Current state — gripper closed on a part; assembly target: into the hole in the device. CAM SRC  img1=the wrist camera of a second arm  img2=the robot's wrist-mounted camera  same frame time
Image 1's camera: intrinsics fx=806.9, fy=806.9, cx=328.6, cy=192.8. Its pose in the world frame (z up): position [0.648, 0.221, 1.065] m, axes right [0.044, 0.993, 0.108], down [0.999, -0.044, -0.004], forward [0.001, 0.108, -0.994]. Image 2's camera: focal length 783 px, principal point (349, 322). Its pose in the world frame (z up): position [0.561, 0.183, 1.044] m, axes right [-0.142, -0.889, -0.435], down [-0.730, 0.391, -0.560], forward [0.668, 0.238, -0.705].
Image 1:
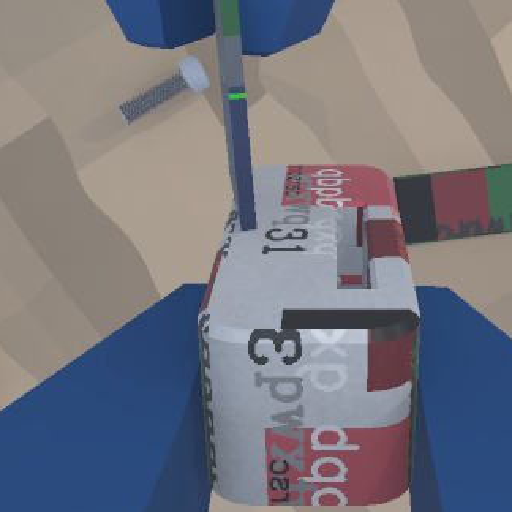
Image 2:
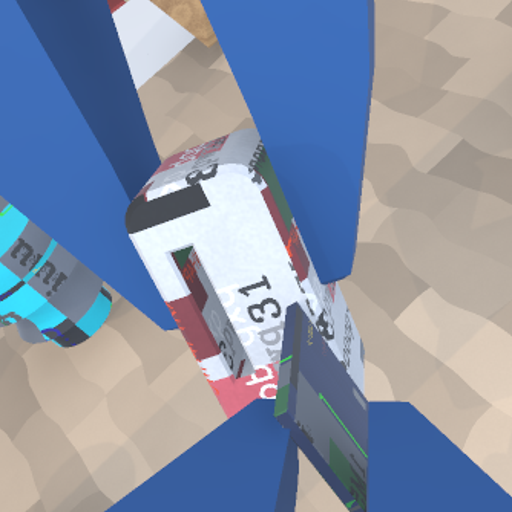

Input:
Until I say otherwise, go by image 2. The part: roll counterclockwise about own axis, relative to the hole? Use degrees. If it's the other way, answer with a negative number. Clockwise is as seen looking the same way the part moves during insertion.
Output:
10
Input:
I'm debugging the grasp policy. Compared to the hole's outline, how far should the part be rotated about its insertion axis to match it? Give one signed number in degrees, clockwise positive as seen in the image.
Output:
10°
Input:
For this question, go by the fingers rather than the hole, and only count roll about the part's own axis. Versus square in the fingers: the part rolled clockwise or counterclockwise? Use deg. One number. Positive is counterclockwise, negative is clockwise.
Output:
32
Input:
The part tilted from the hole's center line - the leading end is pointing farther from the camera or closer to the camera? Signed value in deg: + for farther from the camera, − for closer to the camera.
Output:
1
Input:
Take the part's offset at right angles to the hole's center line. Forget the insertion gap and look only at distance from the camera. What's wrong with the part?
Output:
Too far from the camera.
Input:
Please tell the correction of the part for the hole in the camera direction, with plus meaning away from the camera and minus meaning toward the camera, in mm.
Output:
-3 mm
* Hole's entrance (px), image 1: (351, 239)
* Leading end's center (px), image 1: (241, 199)
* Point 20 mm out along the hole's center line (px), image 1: (352, 89)
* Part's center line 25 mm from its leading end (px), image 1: (226, 26)
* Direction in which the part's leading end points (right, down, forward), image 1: [0.05, 0.93, 0.35]
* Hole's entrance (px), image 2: (214, 317)
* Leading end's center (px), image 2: (329, 356)
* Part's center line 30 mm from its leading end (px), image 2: (328, 465)
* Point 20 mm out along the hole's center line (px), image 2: (190, 381)
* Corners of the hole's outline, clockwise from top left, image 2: (169, 254), (191, 247), (255, 374), (235, 381)
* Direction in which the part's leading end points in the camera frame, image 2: [-0.02, -0.47, 0.88]
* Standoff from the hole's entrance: 0 mm
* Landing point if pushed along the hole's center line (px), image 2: (329, 355)
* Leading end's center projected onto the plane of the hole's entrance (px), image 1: (241, 201)
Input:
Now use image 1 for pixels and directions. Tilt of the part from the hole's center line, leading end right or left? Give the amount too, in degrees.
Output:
Right, 3 degrees
